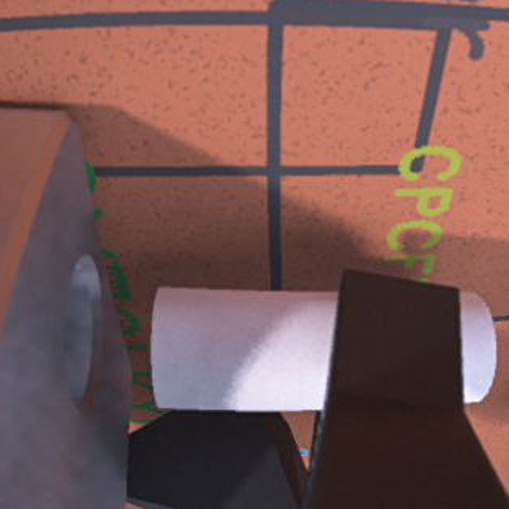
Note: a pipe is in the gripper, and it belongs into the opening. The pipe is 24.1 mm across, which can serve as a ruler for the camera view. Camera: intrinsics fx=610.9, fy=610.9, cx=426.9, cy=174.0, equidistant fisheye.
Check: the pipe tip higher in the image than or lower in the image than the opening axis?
lower
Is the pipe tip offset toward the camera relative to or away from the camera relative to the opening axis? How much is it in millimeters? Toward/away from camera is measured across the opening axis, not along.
away, 4 mm
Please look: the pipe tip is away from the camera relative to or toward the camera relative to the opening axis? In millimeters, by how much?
away, 4 mm
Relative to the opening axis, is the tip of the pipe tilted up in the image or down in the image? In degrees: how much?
0°
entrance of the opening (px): [85, 334]
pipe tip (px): [159, 347]
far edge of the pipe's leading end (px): [166, 347]
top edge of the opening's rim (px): [88, 265]
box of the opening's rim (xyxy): [67, 265, 100, 404]
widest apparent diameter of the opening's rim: 140 px
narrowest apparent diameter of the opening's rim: 33 px
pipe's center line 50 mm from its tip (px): [404, 349]
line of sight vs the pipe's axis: 83°
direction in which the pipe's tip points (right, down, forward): [-0.95, -0.05, -0.30]
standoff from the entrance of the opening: 15 mm
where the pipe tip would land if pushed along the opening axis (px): [89, 343]
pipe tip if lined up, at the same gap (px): [157, 339]
